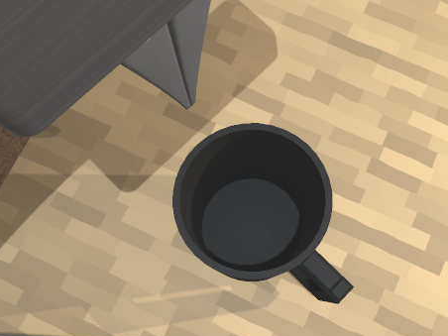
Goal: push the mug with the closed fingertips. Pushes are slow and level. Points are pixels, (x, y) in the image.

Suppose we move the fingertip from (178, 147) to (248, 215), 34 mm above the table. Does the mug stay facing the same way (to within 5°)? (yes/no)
yes
